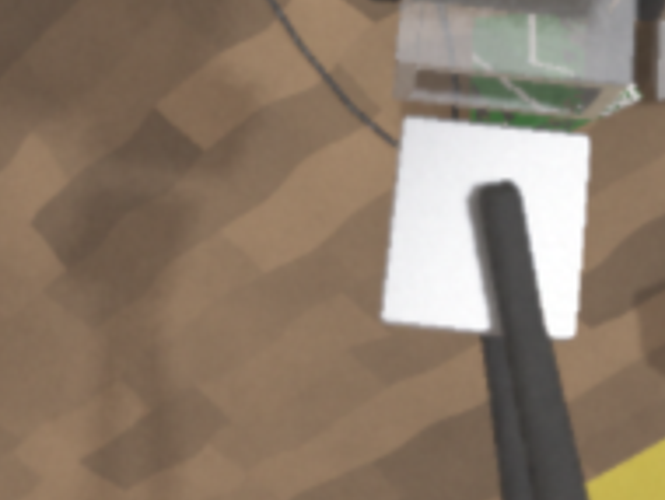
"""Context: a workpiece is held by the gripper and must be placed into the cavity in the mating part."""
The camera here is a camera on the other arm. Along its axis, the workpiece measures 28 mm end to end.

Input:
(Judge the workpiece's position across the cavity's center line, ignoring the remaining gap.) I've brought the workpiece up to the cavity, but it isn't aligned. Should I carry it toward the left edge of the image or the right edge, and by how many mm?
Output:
The right edge, 1.5 mm

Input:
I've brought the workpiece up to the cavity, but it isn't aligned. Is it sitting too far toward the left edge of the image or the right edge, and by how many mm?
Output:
The left edge, 1.5 mm
